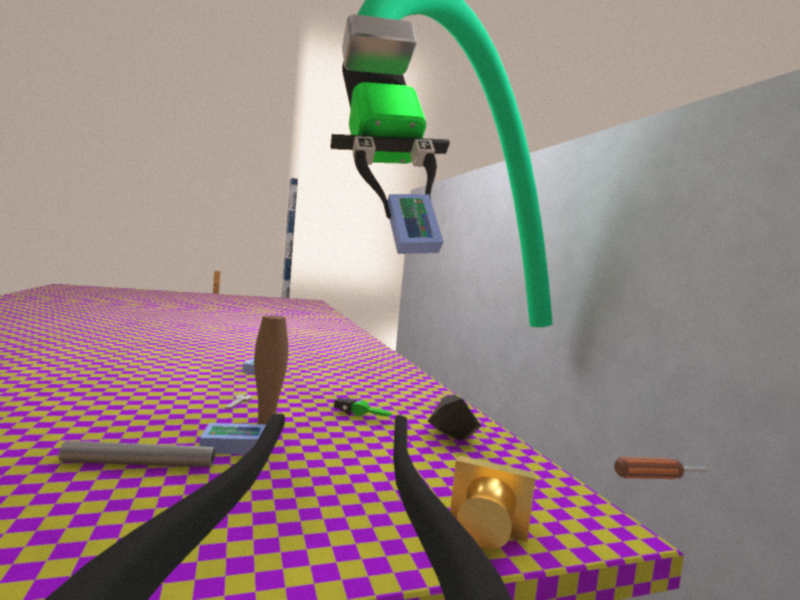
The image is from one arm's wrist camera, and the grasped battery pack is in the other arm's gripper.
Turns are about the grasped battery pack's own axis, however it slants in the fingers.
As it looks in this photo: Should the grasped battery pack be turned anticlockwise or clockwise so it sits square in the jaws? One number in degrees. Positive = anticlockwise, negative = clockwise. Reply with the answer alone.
0
